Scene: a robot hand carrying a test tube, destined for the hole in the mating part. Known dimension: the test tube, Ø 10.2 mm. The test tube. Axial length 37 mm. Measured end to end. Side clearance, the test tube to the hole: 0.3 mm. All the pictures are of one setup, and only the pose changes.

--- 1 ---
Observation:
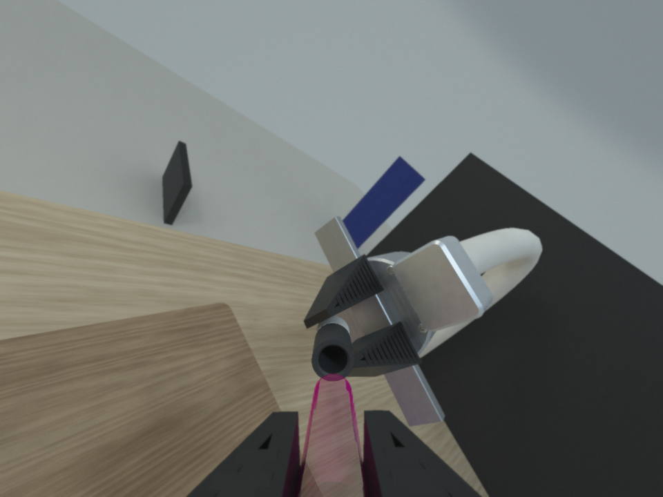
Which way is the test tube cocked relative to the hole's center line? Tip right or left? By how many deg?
1 degree right
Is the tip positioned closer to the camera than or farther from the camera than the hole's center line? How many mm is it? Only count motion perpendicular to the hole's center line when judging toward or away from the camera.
4.4 mm closer
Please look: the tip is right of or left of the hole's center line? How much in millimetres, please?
0.1 mm left
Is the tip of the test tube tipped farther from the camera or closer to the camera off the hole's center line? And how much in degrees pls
10 degrees farther
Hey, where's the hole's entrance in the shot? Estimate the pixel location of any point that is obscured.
(332, 360)
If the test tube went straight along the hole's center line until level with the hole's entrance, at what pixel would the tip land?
(332, 349)

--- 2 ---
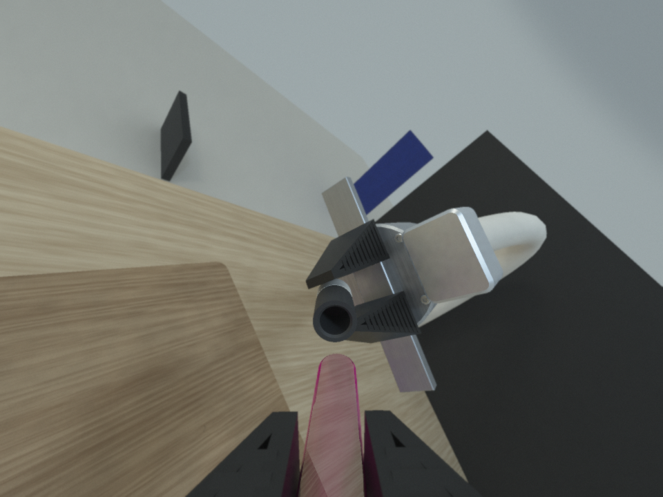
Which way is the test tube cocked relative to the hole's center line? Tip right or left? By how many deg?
2 degrees right
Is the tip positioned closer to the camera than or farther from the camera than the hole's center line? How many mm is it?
3.1 mm farther
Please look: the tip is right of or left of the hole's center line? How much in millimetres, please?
0.2 mm right
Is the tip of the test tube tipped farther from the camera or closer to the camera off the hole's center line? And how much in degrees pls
4 degrees farther
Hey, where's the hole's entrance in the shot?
(334, 321)
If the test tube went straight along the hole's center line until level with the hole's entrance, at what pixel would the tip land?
(335, 329)

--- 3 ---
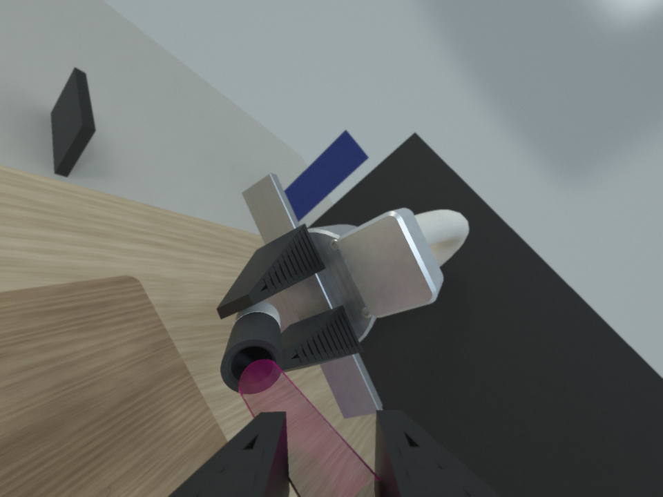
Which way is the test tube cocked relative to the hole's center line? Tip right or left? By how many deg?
23 degrees left
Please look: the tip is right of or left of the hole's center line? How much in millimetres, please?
1.7 mm right
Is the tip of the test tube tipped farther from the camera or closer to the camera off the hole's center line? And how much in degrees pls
5 degrees farther
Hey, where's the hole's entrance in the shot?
(252, 367)
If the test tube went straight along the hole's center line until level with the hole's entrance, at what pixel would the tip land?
(258, 366)
